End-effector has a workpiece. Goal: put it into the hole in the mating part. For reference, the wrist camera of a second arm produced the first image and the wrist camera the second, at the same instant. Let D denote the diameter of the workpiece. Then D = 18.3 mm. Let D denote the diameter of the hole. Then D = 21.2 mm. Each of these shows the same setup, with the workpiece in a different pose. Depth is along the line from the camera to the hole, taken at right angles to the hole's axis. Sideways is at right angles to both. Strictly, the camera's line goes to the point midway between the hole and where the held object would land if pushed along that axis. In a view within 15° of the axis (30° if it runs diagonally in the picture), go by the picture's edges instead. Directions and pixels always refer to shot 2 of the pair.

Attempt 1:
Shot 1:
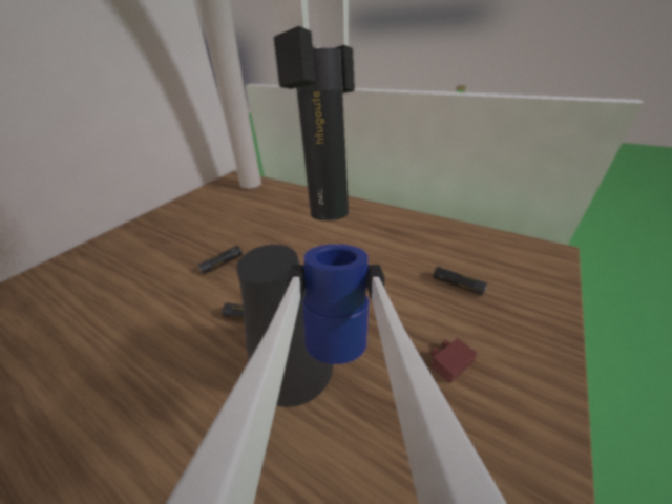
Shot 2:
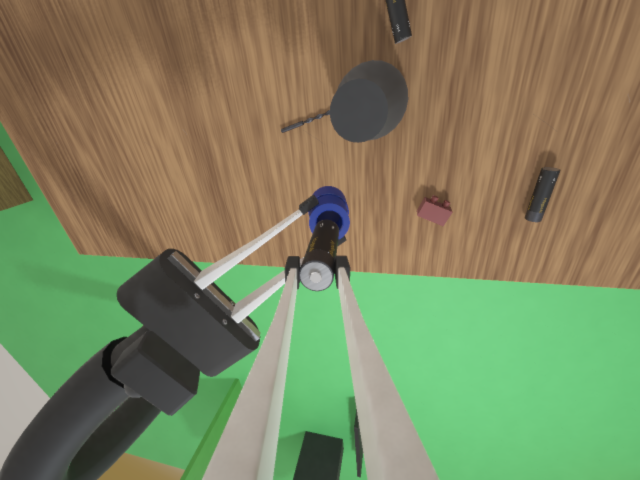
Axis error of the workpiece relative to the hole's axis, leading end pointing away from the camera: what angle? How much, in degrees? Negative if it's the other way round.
1
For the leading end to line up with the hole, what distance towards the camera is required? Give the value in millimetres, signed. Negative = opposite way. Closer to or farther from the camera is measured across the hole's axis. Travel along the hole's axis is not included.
-2.0
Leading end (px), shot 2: x=326, y=231
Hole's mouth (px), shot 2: x=329, y=223
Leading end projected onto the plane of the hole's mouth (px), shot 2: x=326, y=221

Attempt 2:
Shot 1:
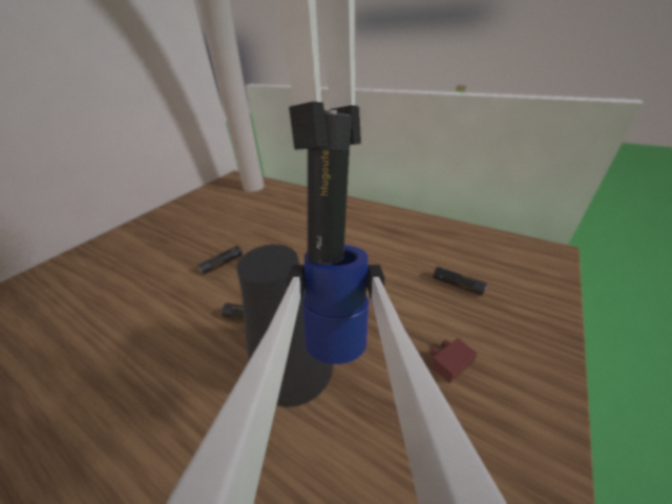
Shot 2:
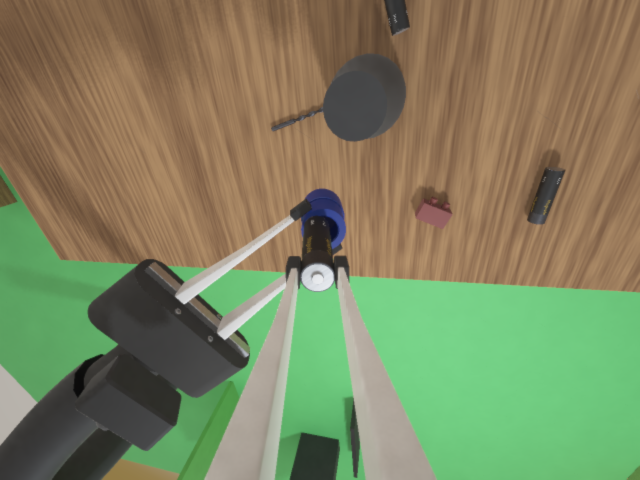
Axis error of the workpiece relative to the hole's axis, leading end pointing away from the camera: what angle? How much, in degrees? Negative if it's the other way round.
-3
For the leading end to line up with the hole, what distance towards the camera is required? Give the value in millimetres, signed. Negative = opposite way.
-2.9
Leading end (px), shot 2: x=316, y=227
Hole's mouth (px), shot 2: x=323, y=230
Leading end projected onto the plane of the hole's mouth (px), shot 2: x=316, y=227

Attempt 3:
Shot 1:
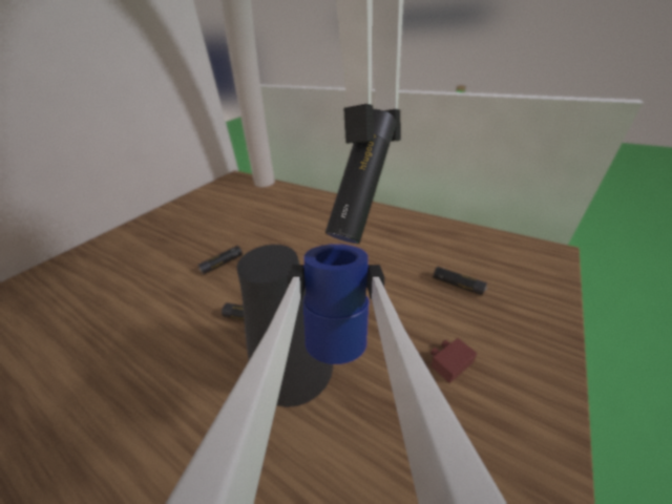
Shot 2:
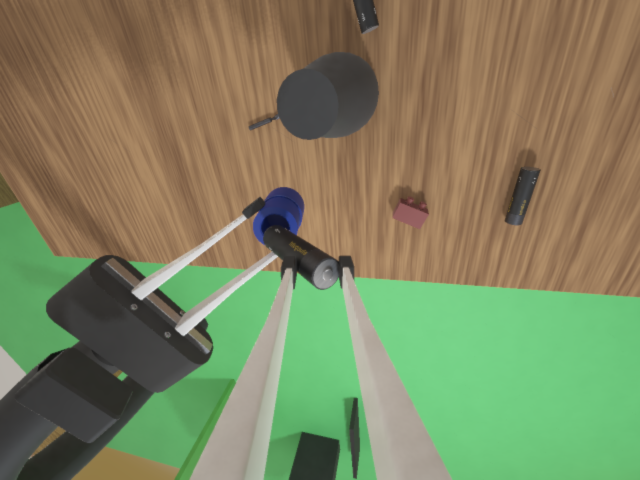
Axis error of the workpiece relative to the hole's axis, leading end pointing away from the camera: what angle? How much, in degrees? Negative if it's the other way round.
18
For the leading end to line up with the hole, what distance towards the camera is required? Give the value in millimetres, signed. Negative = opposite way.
2.1
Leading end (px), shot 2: x=275, y=237
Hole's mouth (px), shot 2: x=275, y=228
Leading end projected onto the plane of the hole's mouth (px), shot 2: x=277, y=232
